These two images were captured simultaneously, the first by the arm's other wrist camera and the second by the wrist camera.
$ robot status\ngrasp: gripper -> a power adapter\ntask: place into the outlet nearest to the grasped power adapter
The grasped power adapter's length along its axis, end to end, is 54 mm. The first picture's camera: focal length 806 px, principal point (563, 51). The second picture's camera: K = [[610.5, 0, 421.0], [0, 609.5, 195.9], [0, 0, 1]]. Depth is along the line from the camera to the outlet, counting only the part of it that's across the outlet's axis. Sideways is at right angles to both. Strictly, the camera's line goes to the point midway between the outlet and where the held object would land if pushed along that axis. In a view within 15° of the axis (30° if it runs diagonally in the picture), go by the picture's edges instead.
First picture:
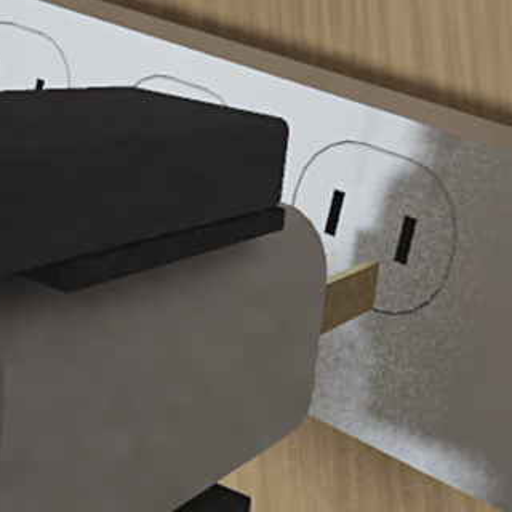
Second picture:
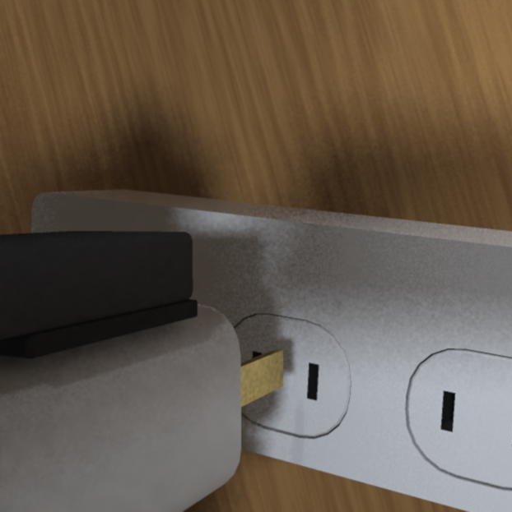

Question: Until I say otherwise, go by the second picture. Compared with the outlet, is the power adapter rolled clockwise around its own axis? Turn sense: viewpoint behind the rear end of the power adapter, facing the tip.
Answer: No
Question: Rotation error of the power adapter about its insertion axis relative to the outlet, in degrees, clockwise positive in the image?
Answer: -5.8
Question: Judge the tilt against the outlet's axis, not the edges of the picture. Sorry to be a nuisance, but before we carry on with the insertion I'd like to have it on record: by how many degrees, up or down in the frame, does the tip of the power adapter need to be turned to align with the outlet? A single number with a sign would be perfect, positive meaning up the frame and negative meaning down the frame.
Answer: +2.7°
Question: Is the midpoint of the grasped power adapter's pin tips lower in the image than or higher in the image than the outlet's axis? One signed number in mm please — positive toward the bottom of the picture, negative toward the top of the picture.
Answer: -5
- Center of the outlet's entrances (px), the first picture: (369, 226)
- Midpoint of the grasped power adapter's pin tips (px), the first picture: (334, 272)
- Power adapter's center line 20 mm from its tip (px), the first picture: (223, 316)
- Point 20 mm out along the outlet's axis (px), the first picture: (275, 249)
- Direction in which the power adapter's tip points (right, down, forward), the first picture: [0.36, 0.01, 0.93]
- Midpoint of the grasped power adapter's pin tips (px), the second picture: (250, 363)
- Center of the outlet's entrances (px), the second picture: (284, 375)
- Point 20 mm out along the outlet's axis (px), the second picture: (214, 414)
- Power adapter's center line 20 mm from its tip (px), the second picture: (167, 397)
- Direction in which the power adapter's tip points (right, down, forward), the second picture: [0.36, 0.01, 0.93]
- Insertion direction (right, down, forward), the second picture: [0.35, -0.04, 0.94]
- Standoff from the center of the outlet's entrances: 9 mm
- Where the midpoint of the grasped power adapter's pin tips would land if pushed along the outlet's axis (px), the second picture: (278, 350)
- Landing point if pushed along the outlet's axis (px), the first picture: (370, 260)
